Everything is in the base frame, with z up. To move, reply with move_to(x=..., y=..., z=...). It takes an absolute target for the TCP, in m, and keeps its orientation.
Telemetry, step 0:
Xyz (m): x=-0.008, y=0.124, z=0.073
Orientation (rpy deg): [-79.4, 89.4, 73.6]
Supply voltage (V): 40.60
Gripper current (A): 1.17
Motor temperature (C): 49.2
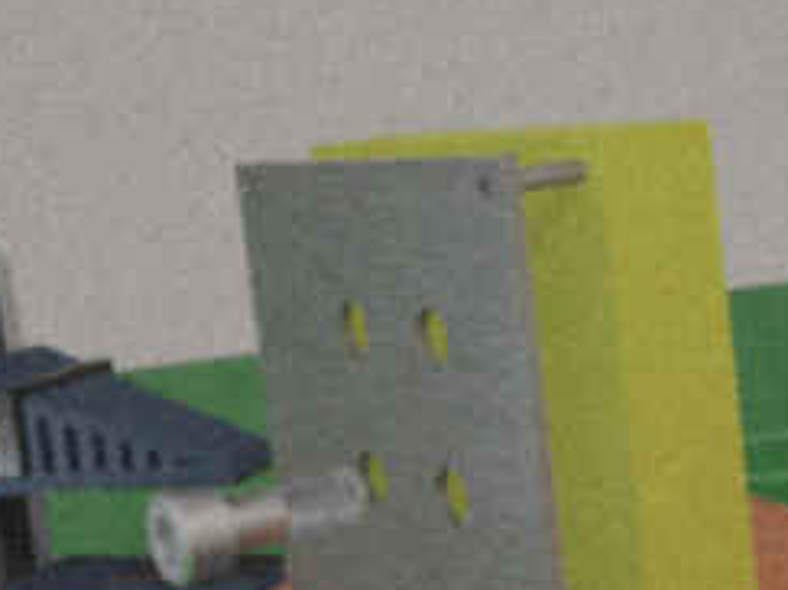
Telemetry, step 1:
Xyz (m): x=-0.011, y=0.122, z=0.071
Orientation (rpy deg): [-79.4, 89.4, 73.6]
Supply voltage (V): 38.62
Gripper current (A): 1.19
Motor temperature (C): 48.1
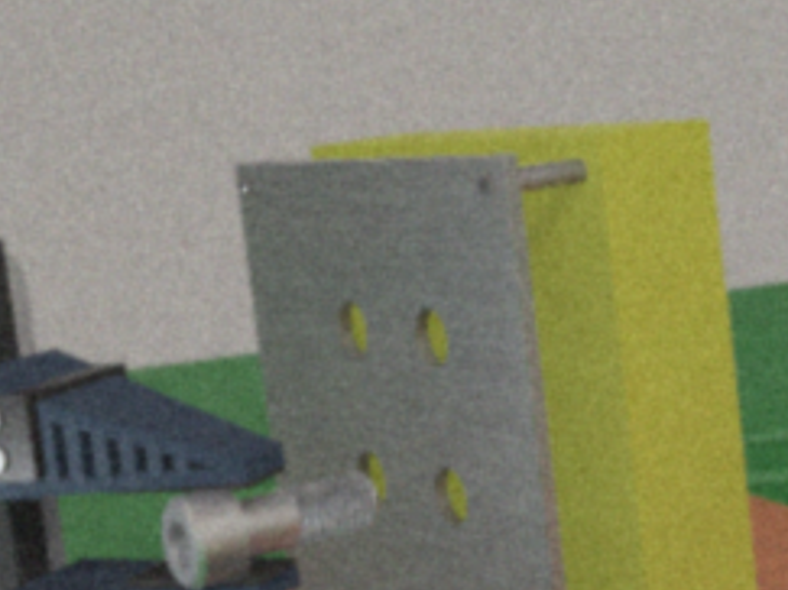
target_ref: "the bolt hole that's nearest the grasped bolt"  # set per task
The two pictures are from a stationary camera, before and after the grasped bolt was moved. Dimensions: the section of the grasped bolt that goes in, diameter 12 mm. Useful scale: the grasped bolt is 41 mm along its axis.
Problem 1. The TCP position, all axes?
x=-0.011, y=0.122, z=0.071

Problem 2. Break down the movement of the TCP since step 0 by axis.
x=-0.003, y=-0.002, z=-0.002
